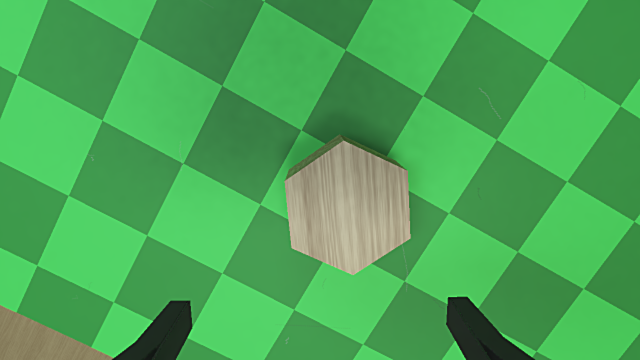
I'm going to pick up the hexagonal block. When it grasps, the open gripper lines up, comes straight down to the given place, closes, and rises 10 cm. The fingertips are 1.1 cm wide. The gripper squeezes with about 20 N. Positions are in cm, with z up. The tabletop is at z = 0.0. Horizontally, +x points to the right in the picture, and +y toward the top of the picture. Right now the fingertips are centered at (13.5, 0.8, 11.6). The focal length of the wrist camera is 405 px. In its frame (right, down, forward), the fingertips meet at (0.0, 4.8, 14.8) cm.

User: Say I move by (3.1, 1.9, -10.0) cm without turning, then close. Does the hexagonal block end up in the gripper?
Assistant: No.

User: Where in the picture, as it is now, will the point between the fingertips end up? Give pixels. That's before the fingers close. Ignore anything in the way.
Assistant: (370, 194)

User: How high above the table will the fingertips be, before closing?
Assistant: 1.7 cm
